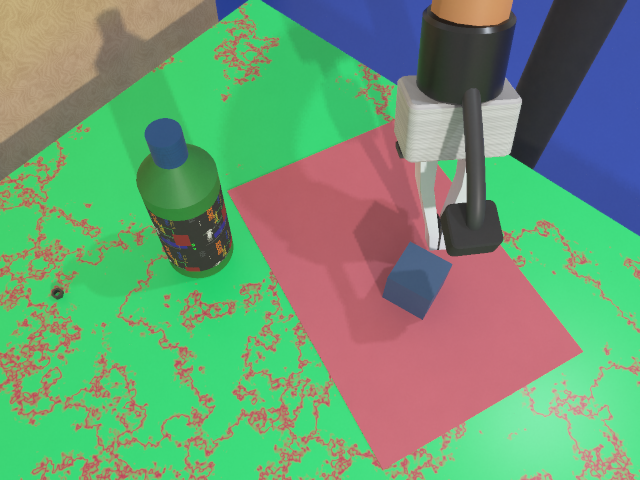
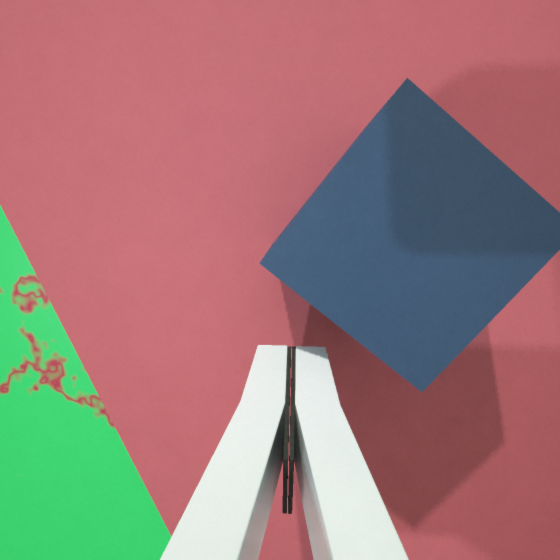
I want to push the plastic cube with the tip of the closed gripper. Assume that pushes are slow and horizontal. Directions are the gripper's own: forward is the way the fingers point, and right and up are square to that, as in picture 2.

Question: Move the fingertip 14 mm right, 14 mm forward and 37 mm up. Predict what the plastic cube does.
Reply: It slides, and turns clockwise by about 30° (seen from above).

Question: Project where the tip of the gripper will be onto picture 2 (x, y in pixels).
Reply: (351, 220)

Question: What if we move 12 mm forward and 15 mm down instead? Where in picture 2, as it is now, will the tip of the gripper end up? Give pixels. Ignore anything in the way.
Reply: (291, 380)
